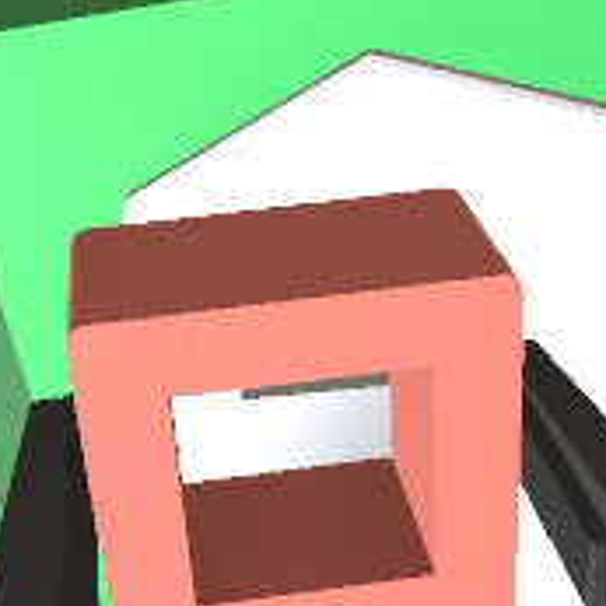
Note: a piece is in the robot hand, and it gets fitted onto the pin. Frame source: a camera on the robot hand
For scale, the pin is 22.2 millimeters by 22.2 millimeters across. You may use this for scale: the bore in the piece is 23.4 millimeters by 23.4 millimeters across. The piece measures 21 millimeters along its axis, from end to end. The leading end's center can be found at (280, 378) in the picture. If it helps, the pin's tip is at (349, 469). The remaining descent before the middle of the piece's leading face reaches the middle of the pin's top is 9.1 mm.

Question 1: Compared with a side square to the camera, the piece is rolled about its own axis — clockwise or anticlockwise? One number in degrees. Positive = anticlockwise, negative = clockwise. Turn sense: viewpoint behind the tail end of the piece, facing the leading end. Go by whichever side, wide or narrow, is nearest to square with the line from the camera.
-9
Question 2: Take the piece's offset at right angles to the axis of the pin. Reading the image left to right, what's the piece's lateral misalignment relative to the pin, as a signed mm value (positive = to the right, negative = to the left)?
-9 mm
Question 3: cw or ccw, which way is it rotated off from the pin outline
cw
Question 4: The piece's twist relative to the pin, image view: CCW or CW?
CW
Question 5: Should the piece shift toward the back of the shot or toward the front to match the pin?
Toward the back
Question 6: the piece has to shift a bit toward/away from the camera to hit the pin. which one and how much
away, 17 mm
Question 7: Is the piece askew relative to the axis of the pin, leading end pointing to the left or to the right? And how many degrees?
Left, 14°
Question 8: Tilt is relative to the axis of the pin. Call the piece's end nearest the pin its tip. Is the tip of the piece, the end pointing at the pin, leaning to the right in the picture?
No
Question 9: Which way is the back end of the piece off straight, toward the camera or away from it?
Toward the camera, by 4°.
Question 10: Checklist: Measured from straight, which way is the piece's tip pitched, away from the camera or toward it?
The tip is pitched 4° away from the camera.
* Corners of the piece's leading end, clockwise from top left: (66, 229), (462, 183), (462, 505), (119, 550)
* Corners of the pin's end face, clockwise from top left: (239, 400), (430, 381), (454, 535), (275, 549)
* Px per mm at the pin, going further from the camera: 6.8
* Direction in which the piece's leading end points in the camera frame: [-0.11, -0.48, 0.87]
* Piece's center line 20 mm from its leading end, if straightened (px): (255, 492)
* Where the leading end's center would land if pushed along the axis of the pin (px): (289, 335)
